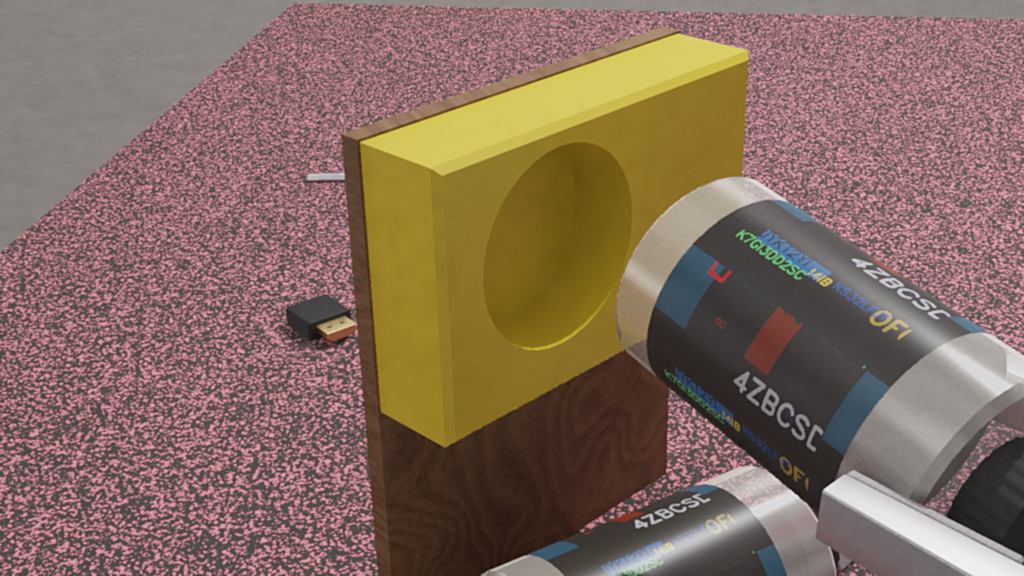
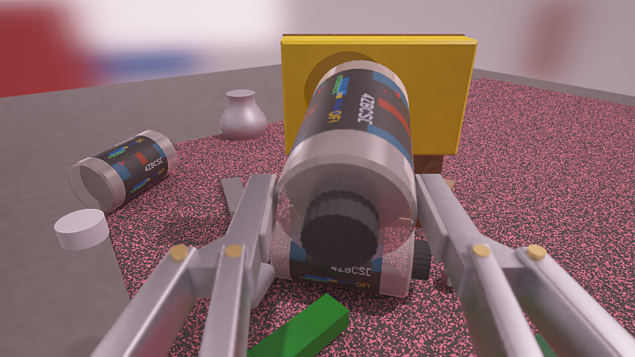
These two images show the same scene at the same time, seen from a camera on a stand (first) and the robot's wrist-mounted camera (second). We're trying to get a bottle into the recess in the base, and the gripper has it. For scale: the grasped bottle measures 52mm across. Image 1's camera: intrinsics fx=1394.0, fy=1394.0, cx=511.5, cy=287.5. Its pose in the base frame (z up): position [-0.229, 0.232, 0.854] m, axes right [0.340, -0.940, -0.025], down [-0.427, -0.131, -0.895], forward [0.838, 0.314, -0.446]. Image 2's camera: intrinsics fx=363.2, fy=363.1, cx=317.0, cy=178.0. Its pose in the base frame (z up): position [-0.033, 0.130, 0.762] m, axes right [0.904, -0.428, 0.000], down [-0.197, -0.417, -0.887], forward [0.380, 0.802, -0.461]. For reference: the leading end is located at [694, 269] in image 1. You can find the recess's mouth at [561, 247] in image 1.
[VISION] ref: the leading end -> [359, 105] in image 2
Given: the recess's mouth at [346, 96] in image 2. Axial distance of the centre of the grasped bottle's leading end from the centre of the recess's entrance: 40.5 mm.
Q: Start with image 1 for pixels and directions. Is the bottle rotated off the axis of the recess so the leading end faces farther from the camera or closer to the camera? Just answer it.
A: farther
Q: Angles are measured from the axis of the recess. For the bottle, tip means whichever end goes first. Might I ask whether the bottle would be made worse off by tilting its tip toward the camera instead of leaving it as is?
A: No
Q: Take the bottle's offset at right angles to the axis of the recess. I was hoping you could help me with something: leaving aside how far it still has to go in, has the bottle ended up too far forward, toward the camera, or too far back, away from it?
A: back
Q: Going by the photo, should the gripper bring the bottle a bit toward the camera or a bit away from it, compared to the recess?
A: A bit toward the camera, 0.7 mm.
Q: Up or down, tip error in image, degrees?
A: Up 13°
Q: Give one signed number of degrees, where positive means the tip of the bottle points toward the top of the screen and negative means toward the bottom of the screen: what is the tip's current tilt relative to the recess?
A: 13
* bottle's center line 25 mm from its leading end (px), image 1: [765, 322]
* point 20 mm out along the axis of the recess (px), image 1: [618, 270]
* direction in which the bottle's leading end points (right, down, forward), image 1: [-0.57, -0.50, 0.65]
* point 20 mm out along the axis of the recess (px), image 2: [348, 104]
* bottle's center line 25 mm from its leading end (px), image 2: [356, 128]
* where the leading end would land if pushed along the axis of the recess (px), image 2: [353, 88]
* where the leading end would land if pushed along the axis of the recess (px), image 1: [572, 223]
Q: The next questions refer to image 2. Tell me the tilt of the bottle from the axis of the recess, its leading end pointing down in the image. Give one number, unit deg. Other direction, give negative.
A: -10
